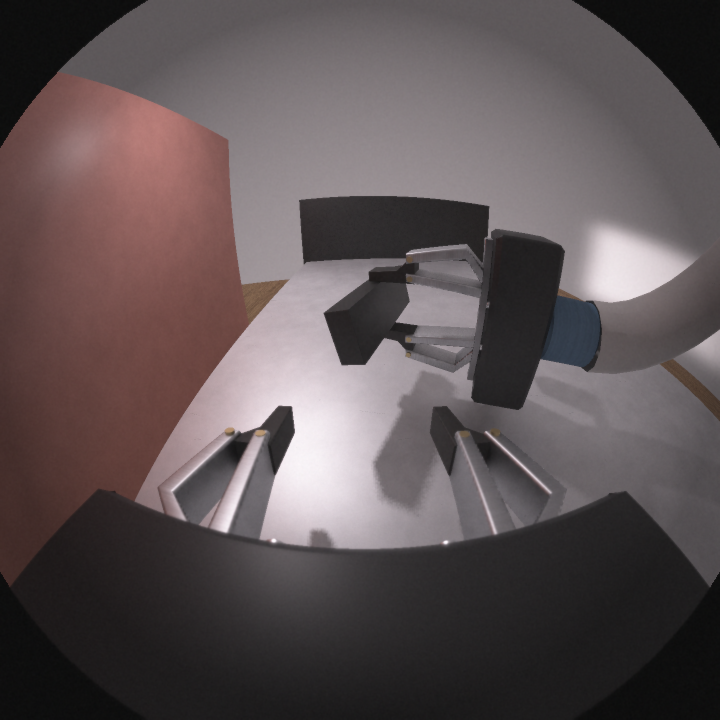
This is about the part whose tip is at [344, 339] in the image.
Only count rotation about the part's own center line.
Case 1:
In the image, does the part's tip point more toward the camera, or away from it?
Toward
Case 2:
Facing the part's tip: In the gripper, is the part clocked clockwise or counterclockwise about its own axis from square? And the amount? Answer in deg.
Counterclockwise, 12°
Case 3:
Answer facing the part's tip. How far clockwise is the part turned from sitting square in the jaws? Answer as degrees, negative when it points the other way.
-12
